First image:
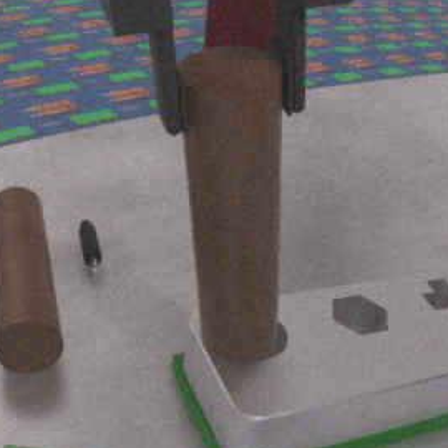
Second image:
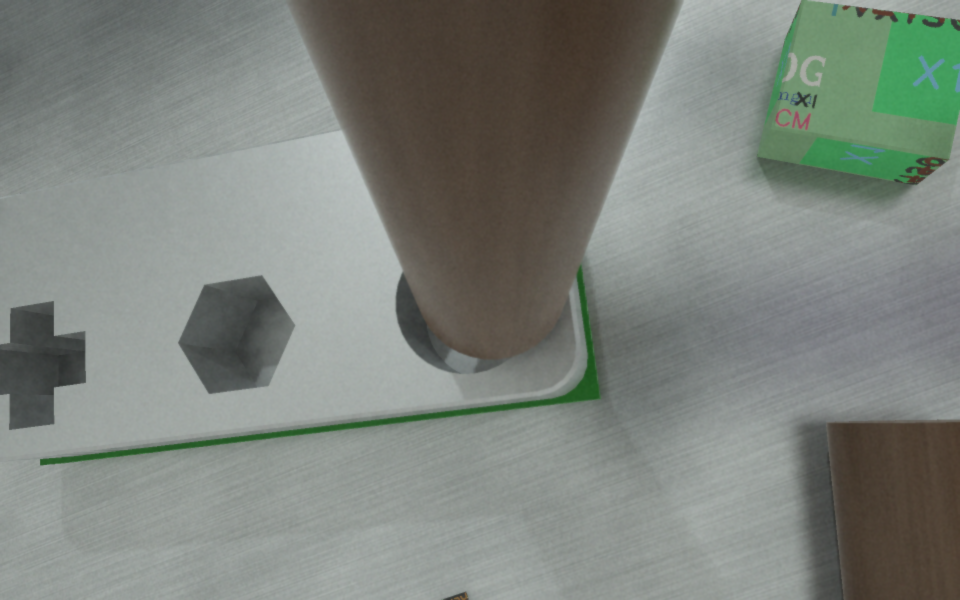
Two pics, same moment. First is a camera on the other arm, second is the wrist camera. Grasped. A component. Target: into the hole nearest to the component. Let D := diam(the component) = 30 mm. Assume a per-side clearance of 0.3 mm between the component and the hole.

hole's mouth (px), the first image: (250, 333)
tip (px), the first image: (239, 332)
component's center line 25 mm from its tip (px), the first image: (238, 287)
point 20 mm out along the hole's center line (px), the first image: (258, 294)
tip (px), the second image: (491, 285)
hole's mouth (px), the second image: (466, 299)
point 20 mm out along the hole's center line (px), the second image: (441, 282)
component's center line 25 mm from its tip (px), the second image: (490, 244)
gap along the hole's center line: 3.2 mm
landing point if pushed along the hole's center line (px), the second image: (494, 288)
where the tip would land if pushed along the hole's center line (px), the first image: (238, 338)
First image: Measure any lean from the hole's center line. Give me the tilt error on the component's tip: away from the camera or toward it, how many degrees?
Away from the camera, 9°
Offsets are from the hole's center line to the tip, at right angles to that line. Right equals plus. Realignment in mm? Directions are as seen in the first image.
4.6 mm
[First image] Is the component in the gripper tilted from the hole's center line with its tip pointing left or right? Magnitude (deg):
right, 7°
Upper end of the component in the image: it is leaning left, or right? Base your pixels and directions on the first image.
left
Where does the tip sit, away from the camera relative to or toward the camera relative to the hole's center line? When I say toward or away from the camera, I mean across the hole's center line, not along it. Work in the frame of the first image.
toward
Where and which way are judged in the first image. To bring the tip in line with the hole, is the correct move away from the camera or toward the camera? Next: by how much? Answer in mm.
away, 4.3 mm
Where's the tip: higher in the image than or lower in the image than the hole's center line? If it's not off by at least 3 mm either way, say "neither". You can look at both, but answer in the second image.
neither
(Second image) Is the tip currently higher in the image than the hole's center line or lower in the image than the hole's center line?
higher
